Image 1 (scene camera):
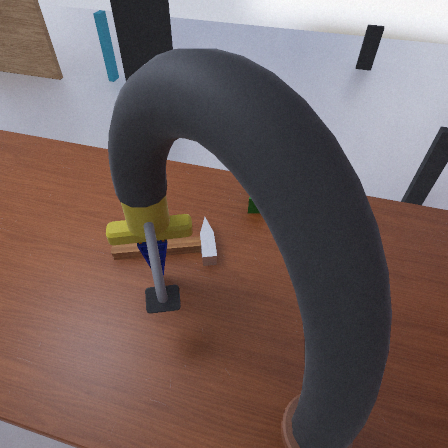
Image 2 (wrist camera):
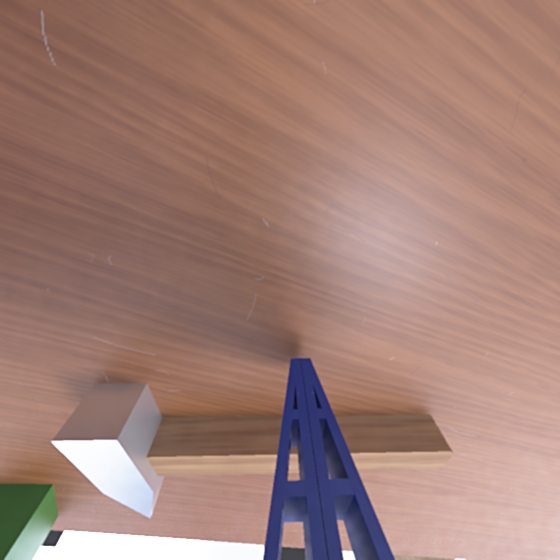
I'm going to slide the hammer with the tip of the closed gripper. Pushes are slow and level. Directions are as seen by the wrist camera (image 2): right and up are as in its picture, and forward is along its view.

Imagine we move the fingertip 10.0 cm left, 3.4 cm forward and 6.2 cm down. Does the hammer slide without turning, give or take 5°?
Yes.

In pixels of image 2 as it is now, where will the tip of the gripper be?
(128, 450)

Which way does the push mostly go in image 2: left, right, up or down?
left
